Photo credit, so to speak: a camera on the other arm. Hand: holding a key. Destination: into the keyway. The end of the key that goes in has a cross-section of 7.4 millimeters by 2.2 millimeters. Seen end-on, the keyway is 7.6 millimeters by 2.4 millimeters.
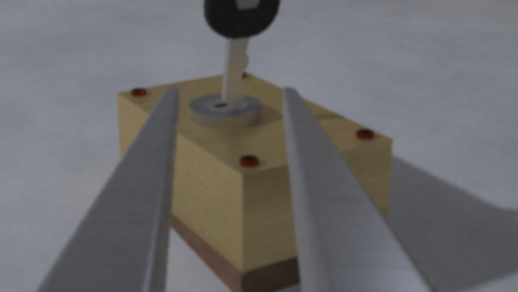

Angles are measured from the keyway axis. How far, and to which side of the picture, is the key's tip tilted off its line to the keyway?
5° to the left
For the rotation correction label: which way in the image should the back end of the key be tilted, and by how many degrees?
Left, 5°
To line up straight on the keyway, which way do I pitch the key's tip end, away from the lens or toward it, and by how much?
Toward the lens, 5°
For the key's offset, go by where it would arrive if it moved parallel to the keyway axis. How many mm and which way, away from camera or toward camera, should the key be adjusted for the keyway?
3.4 mm away from the camera.
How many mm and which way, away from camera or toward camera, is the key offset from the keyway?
3.4 mm toward the camera.
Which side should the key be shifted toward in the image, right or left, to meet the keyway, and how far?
Left, 2.2 mm
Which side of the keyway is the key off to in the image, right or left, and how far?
Right, 2.2 mm
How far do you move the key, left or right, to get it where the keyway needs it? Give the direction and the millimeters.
2.2 mm left
